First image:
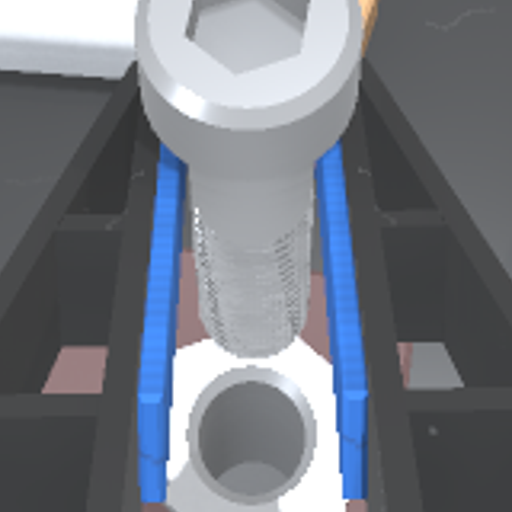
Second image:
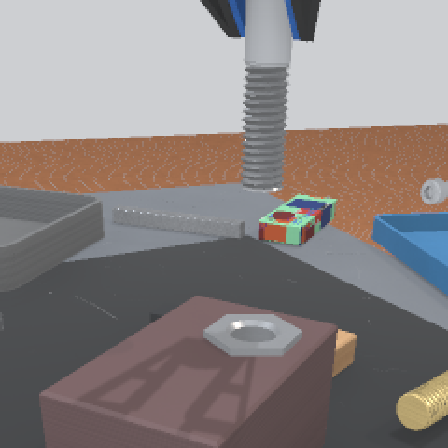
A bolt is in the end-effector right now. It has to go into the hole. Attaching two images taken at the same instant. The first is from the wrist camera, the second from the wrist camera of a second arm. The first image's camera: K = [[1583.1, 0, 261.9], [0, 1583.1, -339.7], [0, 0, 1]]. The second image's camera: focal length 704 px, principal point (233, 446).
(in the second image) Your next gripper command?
It's lined up and straight, so push it straight in.
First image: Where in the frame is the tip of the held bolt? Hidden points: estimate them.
(254, 306)
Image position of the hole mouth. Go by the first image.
(251, 433)
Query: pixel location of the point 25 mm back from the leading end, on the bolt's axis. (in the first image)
(251, 184)
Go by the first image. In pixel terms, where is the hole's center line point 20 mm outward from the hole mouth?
(251, 365)
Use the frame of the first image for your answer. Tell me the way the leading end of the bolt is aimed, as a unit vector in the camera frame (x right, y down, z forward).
[0.00, 0.68, 0.73]
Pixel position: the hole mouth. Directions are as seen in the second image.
(253, 330)
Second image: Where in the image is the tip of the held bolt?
(261, 188)
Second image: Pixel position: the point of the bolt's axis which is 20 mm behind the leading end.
(266, 89)
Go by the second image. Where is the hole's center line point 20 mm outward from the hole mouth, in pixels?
(257, 252)
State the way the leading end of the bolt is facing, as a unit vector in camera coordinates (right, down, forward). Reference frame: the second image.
[-0.02, 0.84, 0.54]
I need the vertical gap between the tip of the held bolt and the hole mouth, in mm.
35
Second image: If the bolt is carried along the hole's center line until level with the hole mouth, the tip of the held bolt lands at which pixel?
(254, 330)
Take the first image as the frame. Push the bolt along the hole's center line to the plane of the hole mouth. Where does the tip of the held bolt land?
(255, 432)
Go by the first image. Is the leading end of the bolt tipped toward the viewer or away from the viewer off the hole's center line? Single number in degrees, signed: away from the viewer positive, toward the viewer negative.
0
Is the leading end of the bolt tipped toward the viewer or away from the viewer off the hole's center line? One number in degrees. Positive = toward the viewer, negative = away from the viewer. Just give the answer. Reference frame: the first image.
0
